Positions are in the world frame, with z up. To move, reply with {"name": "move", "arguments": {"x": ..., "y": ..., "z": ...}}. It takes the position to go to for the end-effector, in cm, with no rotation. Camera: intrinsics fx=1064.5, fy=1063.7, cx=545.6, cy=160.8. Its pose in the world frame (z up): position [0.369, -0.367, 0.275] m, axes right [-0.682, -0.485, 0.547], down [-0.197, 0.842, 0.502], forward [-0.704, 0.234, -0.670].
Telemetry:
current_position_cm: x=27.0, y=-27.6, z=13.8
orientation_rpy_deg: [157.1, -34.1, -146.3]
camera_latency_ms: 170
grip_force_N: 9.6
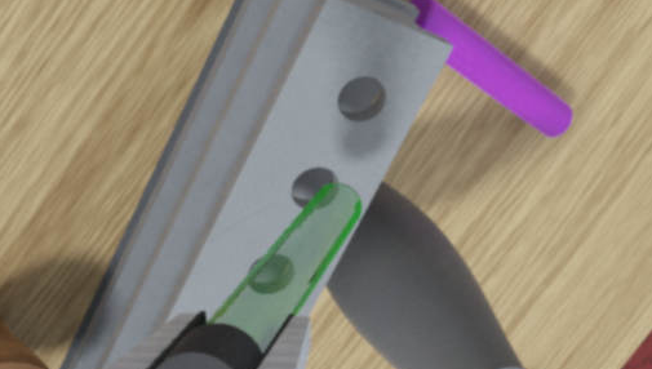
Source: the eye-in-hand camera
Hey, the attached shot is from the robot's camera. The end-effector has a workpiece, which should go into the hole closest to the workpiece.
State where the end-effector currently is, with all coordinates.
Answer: x=27.0, y=-27.6, z=13.8
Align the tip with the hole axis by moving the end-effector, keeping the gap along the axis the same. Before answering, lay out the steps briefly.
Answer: Now at x=27.0, y=-27.6, z=13.8
Move by x=-0.4, y=0.7, z=0.1
x: 27.0 - 0.4 = 26.6
y: -27.6 + 0.7 = -26.9
z: 13.8 + 0.1 = 13.9
Answer: {"name": "move", "arguments": {"x": 26.6, "y": -26.9, "z": 13.9}}
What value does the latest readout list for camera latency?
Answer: 170 ms
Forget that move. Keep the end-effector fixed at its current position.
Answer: {"name": "move", "arguments": {"x": 27.0, "y": -27.6, "z": 13.8}}
